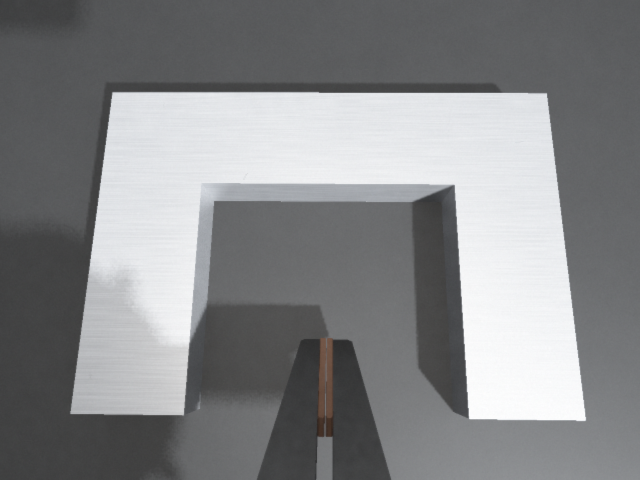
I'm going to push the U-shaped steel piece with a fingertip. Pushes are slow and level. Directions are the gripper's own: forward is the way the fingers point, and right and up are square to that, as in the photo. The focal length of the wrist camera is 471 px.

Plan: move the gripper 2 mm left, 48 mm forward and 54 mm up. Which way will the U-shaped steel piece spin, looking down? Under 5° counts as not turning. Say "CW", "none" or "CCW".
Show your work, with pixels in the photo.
The push goes from [326, 347] to [322, 103].
In the photo, it goes mostly up.
The center of mass is at [327, 218].
The push's line passes through the center of mass.
Pushing up, through the center of mass, slides it with almost no turn.
Answer: none

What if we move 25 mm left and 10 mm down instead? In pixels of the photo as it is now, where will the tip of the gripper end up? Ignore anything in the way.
[236, 375]

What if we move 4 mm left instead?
[311, 346]

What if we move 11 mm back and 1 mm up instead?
[325, 372]

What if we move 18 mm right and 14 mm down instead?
[392, 386]

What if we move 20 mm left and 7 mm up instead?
[249, 324]

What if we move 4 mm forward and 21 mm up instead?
[328, 271]
